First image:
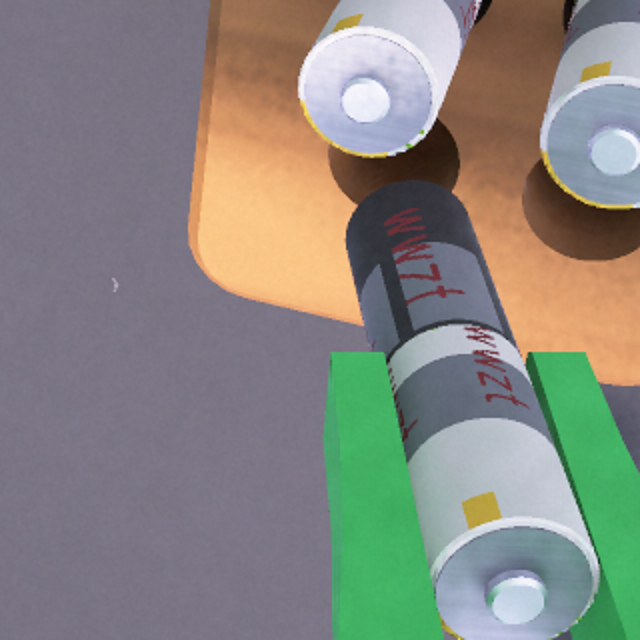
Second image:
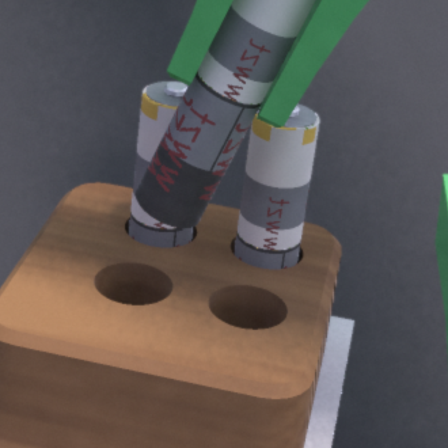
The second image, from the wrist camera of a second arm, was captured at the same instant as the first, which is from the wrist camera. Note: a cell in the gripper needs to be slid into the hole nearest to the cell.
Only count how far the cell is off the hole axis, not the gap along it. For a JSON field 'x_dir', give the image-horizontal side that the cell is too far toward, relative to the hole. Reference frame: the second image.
right
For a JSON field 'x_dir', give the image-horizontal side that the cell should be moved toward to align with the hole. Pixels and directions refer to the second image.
left
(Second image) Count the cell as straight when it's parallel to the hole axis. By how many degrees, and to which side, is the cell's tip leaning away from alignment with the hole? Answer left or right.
18 degrees, left
